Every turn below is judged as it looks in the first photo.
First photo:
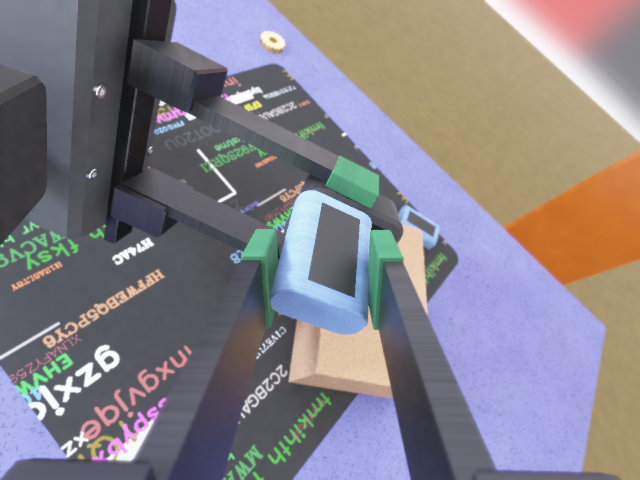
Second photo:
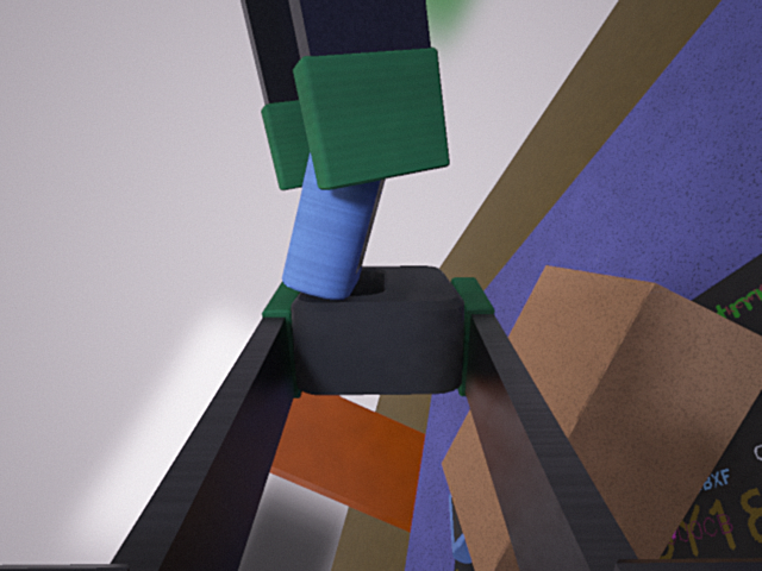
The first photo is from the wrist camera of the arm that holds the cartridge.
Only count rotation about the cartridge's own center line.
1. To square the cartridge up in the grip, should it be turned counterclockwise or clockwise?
counterclockwise
